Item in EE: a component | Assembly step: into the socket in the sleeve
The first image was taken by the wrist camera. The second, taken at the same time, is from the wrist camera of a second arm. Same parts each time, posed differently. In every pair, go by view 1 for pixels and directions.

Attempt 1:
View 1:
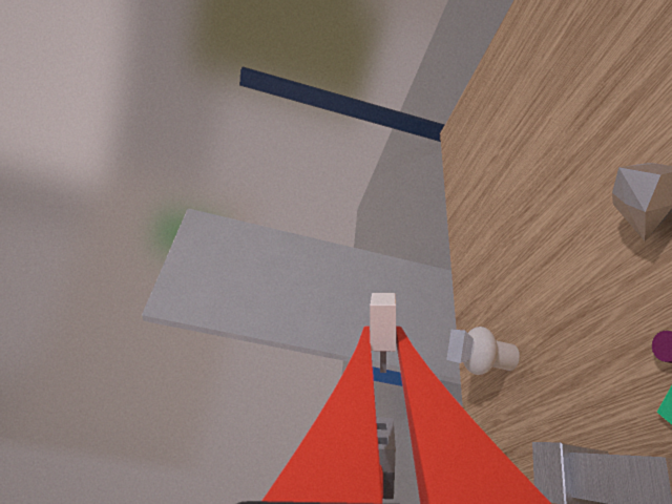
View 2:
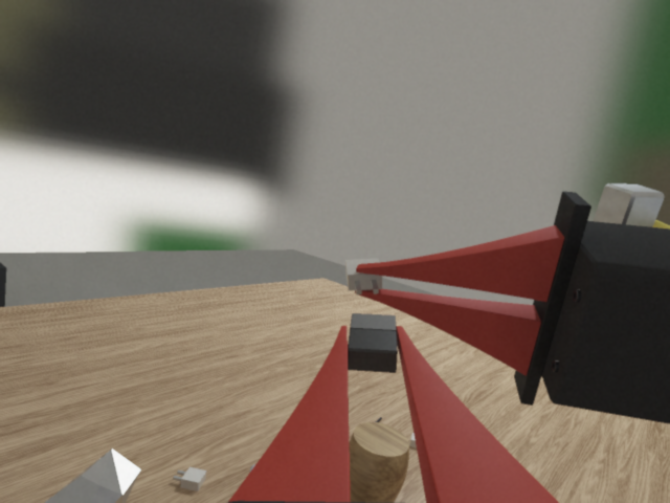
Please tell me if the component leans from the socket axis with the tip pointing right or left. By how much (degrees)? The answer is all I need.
1.5° right
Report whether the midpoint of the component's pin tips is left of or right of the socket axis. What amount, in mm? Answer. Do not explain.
0.1 mm left
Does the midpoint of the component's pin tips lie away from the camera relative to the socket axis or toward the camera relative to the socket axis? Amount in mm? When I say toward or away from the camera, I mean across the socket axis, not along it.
3.2 mm away
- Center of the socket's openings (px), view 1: [381, 432]
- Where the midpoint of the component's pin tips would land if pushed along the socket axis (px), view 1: [381, 426]

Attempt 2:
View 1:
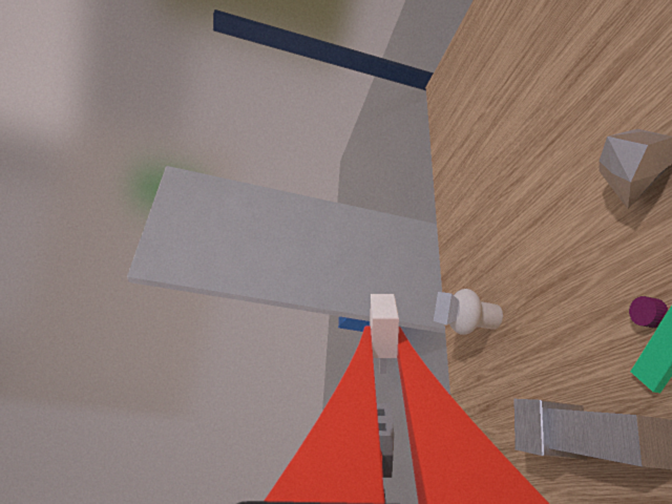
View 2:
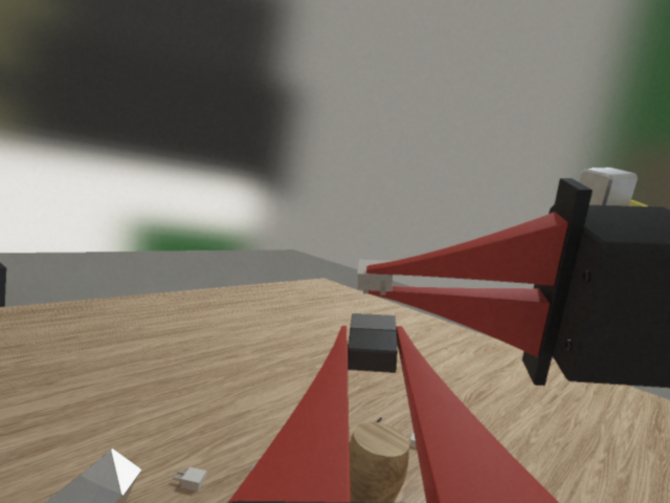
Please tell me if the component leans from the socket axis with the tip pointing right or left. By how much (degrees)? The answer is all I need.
0.0°
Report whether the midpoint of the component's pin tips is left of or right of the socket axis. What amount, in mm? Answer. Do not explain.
0.0 mm
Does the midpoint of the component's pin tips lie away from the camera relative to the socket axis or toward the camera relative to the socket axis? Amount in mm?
0.0 mm
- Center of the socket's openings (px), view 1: [380, 418]
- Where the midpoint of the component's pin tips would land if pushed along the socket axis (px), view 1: [380, 418]

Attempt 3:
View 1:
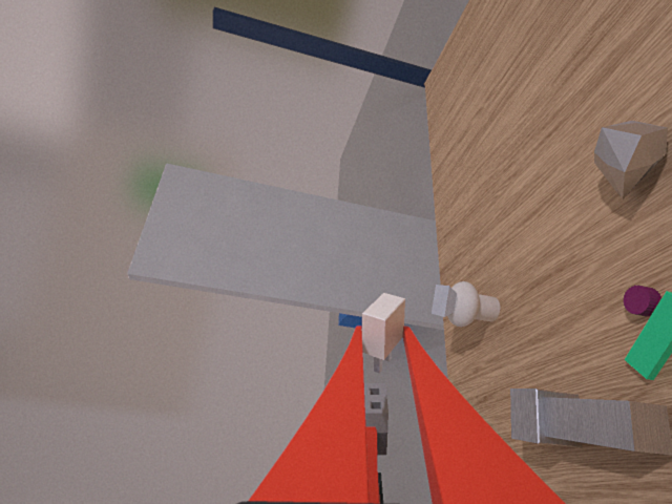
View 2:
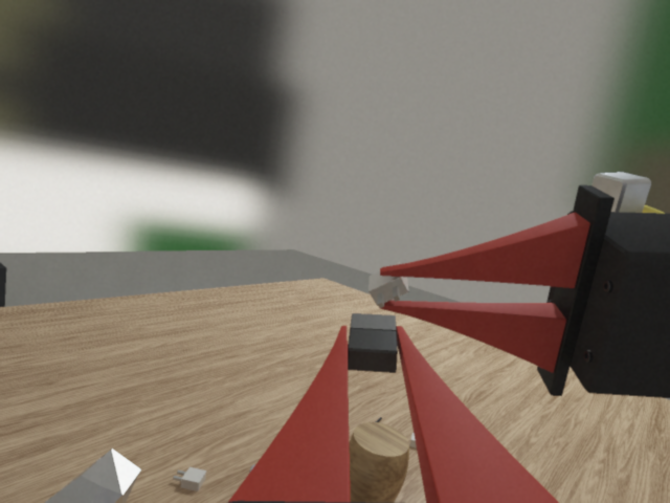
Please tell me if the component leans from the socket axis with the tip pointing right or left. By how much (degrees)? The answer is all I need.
0.1° right
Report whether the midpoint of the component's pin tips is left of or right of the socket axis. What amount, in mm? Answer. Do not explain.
2.6 mm right
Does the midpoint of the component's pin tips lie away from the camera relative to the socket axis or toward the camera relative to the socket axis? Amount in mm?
6.4 mm toward
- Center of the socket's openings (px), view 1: [375, 397]
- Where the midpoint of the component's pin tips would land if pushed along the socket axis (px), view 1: [381, 409]

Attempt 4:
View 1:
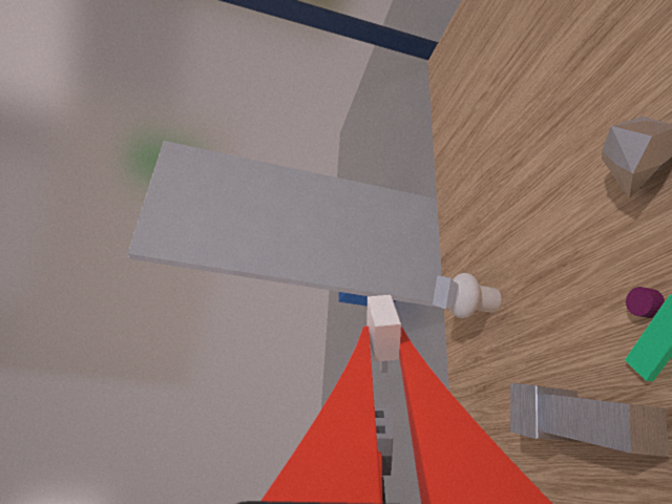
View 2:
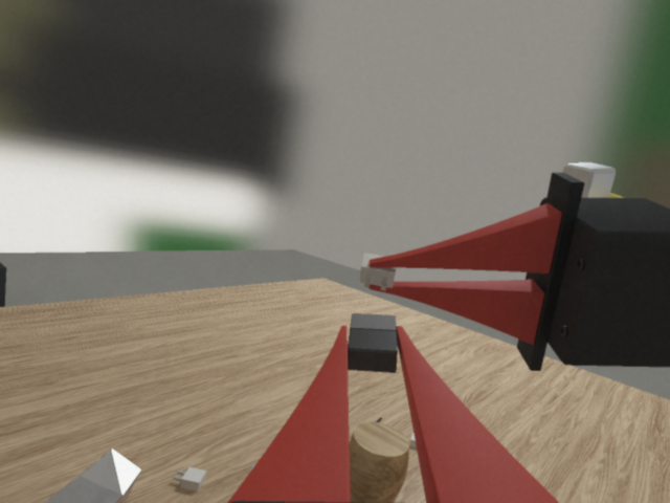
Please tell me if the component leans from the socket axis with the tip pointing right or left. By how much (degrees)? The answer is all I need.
0.4° right
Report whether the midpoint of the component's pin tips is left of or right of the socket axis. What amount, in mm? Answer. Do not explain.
0.2 mm left
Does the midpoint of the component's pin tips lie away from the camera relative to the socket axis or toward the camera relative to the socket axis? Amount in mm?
0.3 mm toward
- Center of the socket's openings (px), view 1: [380, 420]
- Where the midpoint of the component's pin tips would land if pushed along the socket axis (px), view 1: [379, 421]

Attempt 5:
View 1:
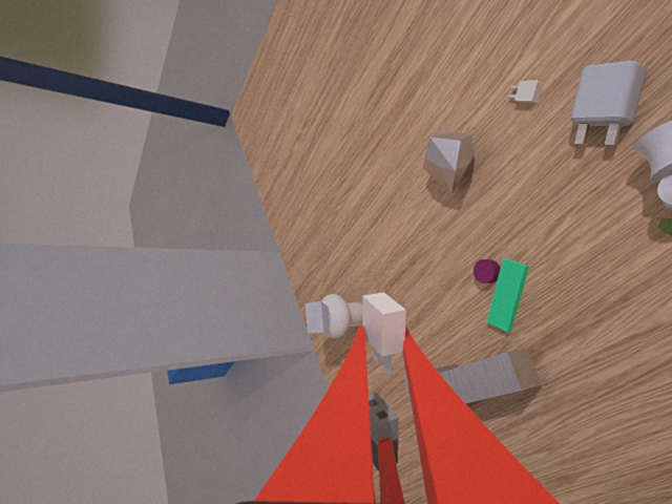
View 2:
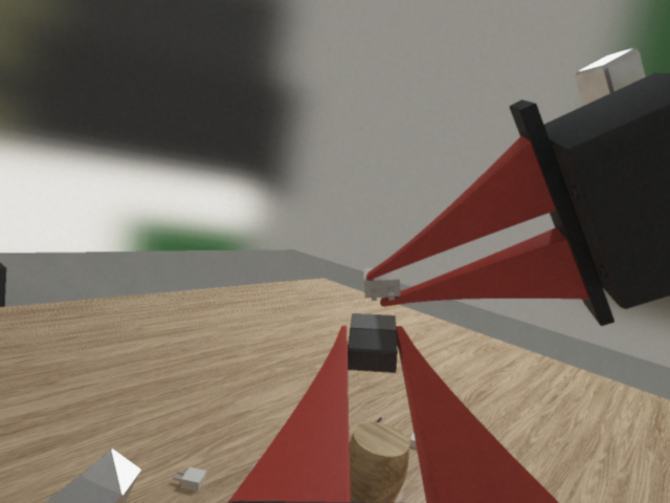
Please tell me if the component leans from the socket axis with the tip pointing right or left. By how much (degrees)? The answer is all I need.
1.8° left
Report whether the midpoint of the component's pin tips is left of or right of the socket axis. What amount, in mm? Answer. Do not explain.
2.3 mm right
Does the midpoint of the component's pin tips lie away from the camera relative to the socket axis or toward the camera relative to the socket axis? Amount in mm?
3.2 mm toward
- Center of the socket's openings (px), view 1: [376, 407]
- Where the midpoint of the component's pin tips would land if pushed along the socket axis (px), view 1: [382, 413]

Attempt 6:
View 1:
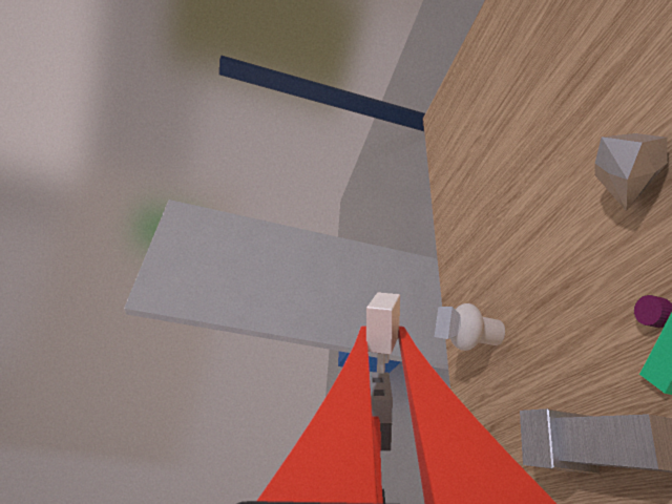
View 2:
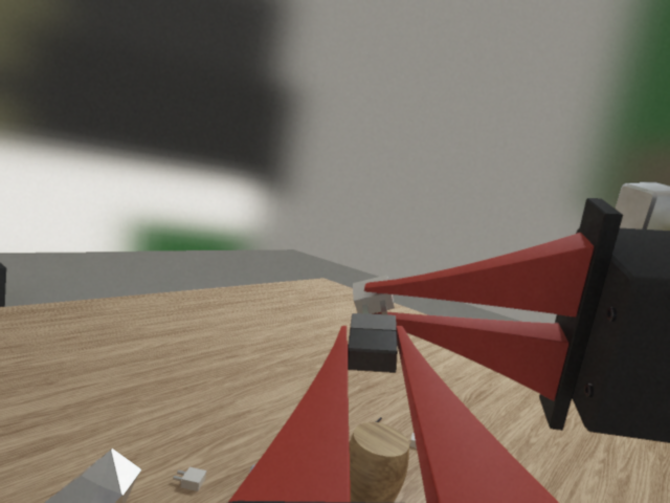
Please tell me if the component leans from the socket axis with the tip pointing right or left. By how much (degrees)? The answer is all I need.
0.4° right
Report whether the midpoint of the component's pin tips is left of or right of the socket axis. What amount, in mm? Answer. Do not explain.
1.7 mm right
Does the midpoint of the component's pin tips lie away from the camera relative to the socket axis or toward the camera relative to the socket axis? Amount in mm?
0.8 mm toward
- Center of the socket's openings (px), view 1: [378, 385]
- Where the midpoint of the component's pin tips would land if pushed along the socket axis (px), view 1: [382, 386]
